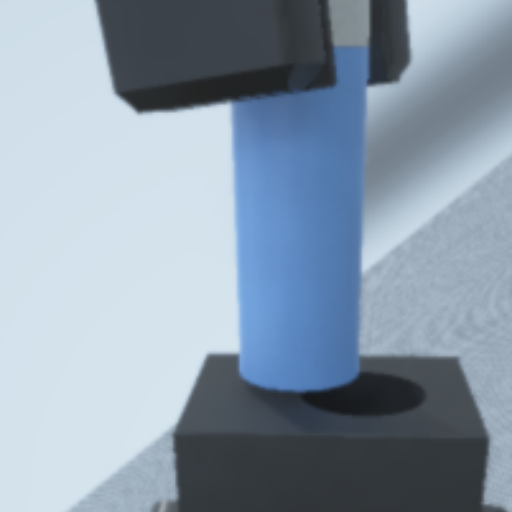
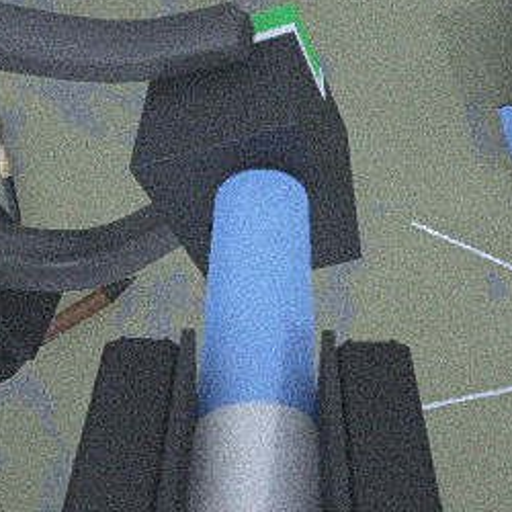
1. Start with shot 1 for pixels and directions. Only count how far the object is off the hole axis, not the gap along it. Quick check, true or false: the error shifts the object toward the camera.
False
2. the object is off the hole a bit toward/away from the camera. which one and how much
away, 4 mm
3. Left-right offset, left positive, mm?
8 mm
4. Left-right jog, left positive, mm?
-8 mm
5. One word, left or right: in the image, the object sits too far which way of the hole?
left
